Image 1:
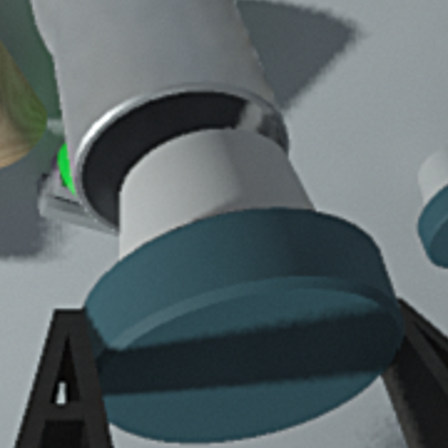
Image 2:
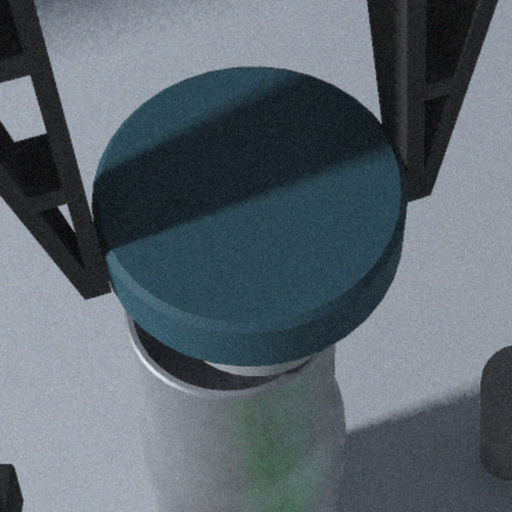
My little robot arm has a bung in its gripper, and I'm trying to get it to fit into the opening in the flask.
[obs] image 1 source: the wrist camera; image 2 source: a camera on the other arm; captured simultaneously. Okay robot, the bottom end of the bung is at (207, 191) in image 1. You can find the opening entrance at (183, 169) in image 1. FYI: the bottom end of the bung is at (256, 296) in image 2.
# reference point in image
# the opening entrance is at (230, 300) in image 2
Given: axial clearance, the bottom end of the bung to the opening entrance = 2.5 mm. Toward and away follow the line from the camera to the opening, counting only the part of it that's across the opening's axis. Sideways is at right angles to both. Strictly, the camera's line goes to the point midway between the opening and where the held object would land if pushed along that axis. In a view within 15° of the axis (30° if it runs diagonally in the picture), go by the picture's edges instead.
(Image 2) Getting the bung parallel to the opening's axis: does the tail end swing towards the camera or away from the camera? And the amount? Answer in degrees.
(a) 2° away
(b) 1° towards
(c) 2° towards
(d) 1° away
a
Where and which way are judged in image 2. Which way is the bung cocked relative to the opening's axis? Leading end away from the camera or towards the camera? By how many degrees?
away, 2°
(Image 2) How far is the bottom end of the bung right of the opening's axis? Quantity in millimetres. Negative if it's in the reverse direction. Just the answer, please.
4.1
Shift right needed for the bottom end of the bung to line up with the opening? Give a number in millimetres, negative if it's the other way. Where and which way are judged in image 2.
-4.1
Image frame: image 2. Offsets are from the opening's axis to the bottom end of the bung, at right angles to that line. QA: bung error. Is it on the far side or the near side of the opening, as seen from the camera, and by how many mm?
Near side, 1.2 mm
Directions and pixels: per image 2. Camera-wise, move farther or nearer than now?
Farther
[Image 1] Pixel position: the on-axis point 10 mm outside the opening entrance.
(196, 220)
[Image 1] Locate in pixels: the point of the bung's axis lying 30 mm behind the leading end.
(247, 369)
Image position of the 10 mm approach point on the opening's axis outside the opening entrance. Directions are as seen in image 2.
(226, 266)
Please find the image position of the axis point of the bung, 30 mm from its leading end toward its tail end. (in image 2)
(249, 191)
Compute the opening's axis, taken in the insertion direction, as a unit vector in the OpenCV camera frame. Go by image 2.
[0.02, 0.62, 0.79]
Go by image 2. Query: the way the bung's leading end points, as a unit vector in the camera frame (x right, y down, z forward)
[0.02, 0.59, 0.81]
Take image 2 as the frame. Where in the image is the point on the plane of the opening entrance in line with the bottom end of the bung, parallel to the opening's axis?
(257, 304)
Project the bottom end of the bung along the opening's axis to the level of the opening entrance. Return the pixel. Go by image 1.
(203, 178)
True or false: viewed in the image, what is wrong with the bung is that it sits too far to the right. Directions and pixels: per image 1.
True
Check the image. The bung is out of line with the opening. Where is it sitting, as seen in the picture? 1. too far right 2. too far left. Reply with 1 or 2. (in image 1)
1
